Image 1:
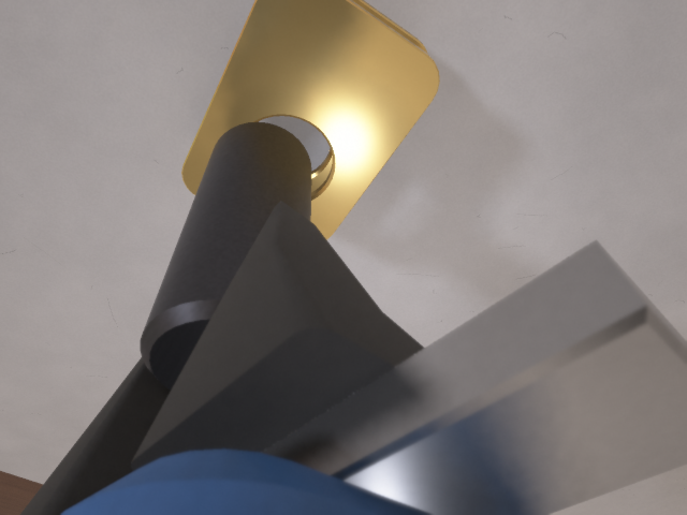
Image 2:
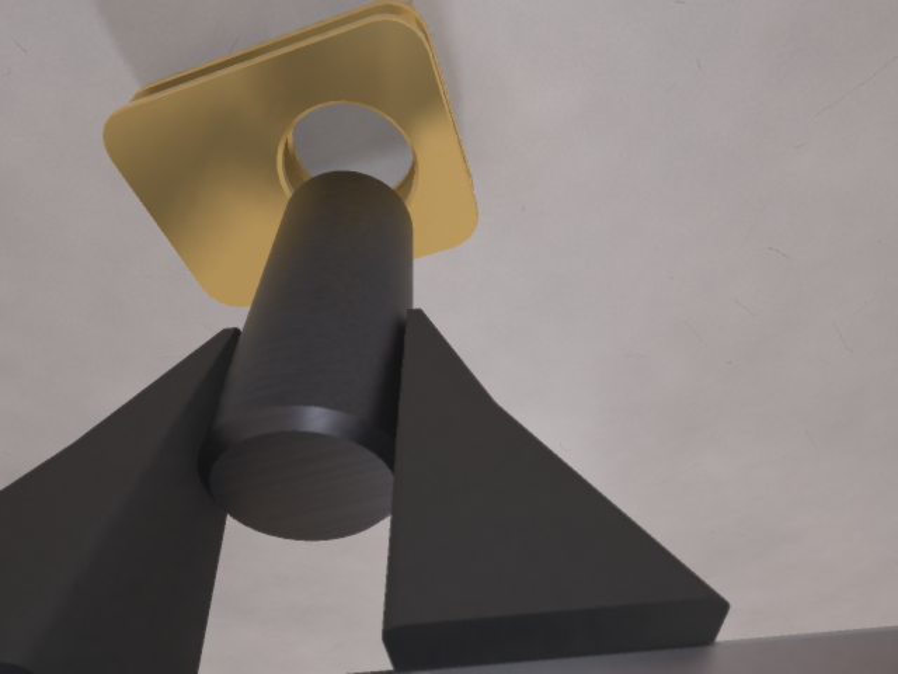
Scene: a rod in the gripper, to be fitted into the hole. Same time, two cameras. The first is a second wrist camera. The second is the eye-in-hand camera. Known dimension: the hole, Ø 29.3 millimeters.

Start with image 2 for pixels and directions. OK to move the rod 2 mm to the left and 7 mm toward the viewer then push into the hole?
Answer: Yes. It's already straight, so go ahead.
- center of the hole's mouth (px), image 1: [284, 163]
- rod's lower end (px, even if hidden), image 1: [262, 166]
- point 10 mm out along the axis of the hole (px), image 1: [282, 180]
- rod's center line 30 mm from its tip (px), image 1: [250, 230]
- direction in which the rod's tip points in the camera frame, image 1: [-0.05, -0.64, 0.77]
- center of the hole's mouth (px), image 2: [348, 172]
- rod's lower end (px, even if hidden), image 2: [349, 226]
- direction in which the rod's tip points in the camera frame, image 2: [-0.05, -0.64, 0.77]
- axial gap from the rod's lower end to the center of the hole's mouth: 11 mm
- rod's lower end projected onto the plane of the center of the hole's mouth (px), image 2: [353, 202]
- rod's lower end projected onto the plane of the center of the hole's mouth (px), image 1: [266, 147]
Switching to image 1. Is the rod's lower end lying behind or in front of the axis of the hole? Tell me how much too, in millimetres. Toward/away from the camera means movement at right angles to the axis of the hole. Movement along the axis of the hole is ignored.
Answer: in front, 4 mm
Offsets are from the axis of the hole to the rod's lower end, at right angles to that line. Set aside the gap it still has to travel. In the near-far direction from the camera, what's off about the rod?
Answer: It's too near the camera.
